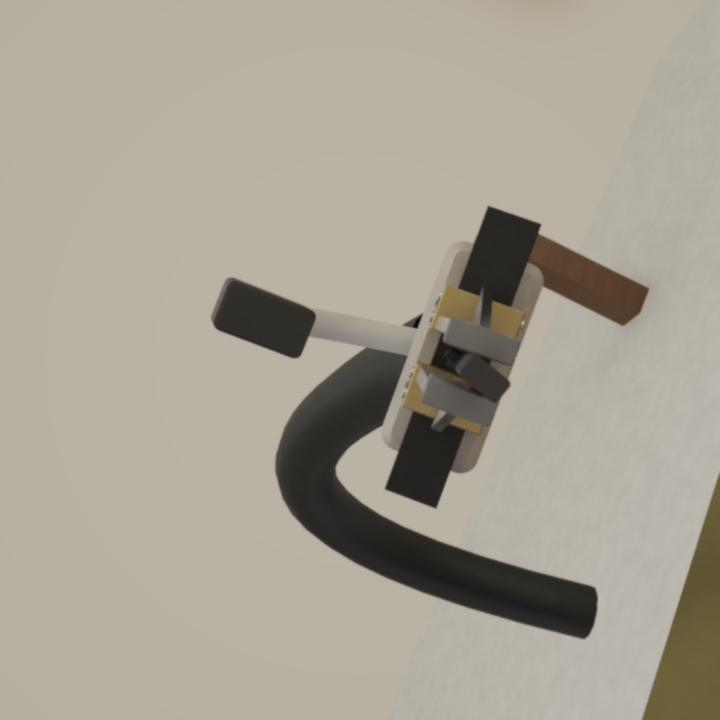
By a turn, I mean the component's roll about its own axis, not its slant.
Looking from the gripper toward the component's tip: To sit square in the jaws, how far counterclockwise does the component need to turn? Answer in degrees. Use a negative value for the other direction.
-20
